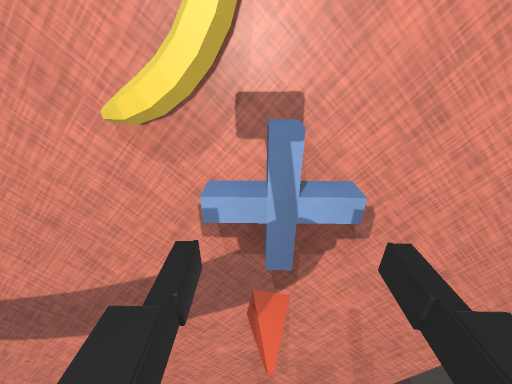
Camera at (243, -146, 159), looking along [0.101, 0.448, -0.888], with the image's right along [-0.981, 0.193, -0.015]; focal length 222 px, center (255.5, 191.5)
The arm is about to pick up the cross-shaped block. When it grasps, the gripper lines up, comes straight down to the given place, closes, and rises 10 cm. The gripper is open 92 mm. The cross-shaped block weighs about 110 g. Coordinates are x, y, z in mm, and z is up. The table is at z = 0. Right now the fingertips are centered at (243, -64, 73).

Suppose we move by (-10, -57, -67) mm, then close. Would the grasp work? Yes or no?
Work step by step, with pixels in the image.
Open fingertips: (212, 116) and (352, 116)
Their height above the table: 6 mm
Way in: clear.
The fingers overlap it by 21 mm from their tips.
Width at the pads: 20 mm
Once gripped, the pads press on it head-on.
Weight: about 110 g
Center of mass: (280, 201), 55 mm horizontally from the middle of where it's gripped
The pads can hold that.
Answer: Yes
